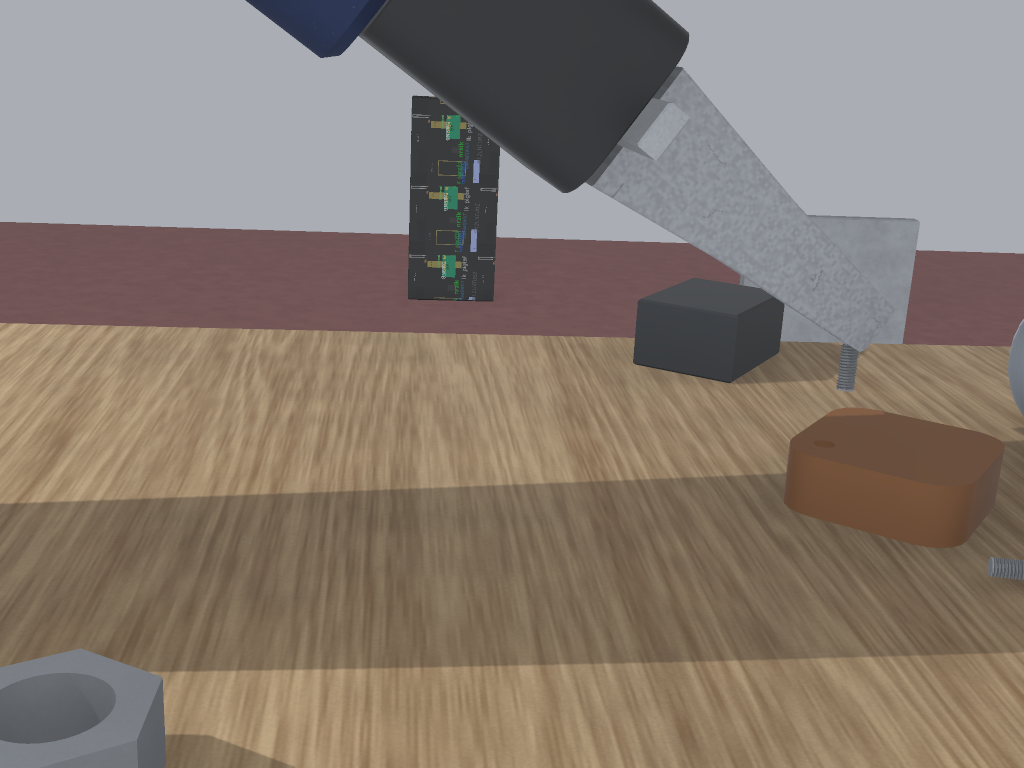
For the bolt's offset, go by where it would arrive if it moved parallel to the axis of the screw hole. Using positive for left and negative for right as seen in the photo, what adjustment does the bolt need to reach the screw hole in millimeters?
+3.5 mm

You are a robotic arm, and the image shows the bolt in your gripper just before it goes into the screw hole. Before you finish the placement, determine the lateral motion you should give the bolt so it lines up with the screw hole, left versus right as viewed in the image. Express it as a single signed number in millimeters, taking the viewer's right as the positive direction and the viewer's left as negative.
-3.5 mm

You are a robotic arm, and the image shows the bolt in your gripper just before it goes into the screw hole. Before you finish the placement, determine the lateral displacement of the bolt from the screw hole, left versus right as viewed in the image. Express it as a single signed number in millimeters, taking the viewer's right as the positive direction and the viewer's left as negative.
+3.5 mm

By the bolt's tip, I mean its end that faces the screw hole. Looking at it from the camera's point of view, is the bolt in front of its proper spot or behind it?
behind

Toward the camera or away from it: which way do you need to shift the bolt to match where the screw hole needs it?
Toward

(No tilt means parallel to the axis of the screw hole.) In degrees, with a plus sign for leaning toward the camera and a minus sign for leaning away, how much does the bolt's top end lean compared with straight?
-6.2°

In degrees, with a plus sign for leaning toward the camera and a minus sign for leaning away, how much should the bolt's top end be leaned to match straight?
+6.2°
